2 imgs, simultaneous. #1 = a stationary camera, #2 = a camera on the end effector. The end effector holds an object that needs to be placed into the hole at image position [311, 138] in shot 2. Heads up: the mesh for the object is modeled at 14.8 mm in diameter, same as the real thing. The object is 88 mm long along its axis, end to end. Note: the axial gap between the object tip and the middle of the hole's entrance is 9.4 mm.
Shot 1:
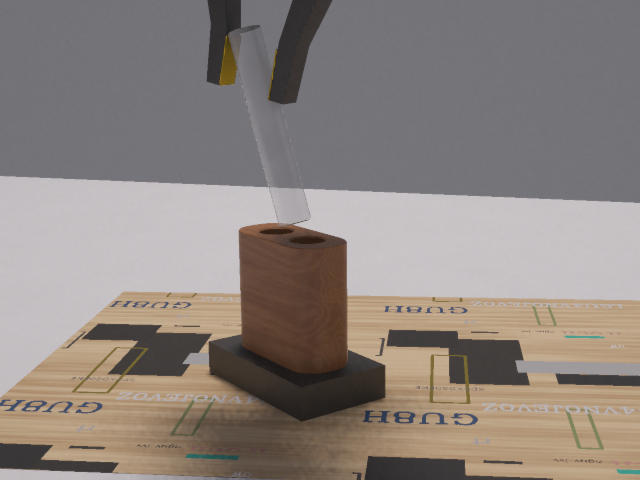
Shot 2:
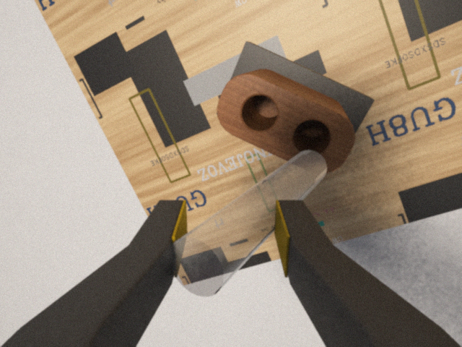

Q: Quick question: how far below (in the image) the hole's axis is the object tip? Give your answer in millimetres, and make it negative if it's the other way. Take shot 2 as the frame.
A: 10.3
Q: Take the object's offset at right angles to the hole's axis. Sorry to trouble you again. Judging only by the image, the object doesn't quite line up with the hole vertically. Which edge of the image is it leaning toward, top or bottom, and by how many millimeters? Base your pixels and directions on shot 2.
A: Bottom, 10.3 mm
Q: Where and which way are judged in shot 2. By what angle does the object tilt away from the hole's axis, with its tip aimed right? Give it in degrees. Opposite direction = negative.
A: 16
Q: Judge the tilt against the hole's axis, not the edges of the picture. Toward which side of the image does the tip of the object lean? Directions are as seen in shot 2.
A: Right
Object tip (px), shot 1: (295, 223)
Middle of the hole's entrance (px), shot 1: (307, 239)
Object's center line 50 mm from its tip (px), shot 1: (266, 113)
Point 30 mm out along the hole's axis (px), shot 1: (306, 174)
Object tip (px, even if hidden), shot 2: (310, 166)
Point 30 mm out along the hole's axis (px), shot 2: (311, 155)
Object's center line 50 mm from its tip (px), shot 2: (263, 207)
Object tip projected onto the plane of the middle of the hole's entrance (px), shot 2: (310, 160)
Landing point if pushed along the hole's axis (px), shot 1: (295, 244)
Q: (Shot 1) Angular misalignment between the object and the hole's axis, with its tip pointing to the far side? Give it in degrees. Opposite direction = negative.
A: -9
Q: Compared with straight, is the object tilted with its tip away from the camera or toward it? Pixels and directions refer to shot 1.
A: It's tilted with its tip toward the camera.
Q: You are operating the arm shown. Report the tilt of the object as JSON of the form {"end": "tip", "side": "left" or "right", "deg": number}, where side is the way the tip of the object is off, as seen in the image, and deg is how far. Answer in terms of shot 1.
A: {"end": "tip", "side": "right", "deg": 14}
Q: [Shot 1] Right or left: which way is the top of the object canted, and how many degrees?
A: Left, 14 degrees
